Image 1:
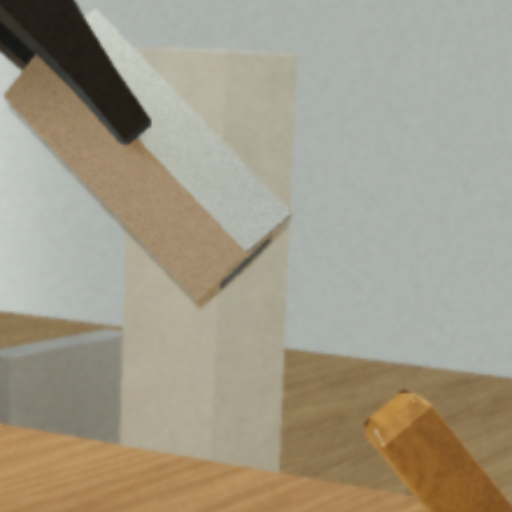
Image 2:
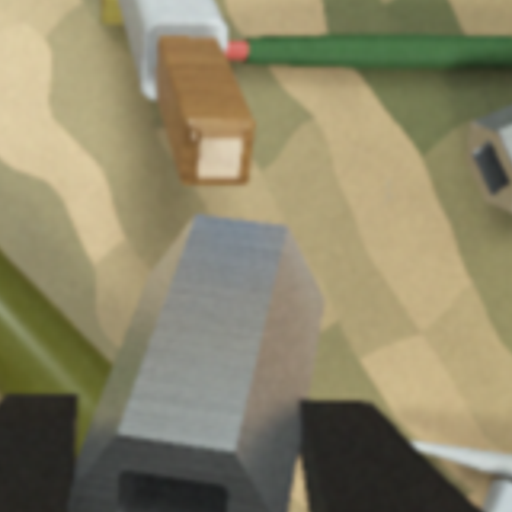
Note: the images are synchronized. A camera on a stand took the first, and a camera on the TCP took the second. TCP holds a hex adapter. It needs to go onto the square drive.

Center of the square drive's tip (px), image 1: (389,409)
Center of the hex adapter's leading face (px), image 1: (245,263)
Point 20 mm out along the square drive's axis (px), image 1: (305,304)
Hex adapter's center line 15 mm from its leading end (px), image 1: (172,186)
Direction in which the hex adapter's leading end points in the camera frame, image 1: [0.69, 0.72, -0.07]
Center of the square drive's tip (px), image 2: (219,159)
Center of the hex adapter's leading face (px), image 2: (235,286)
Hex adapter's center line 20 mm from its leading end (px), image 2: (207,388)
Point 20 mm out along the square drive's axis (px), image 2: (244,228)
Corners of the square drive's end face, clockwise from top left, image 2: (193,131), (251,131), (245,185), (188,185)
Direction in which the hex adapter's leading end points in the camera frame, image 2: [0.22, -0.61, 0.76]
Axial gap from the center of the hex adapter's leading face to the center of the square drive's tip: 29.6 mm
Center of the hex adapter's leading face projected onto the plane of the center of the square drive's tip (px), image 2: (200,176)
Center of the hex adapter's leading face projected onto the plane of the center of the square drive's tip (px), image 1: (371,417)

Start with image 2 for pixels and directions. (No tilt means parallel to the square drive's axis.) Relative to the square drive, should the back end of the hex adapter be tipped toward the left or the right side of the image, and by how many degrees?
Toward the right side, 17 degrees

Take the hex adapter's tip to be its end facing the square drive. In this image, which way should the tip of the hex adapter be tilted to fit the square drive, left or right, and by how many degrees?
Left, 17 degrees

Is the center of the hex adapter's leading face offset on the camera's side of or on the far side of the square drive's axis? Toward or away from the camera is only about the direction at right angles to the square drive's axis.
Far side

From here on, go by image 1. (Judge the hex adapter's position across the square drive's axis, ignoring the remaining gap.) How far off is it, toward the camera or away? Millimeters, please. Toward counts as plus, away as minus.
-2.1 mm
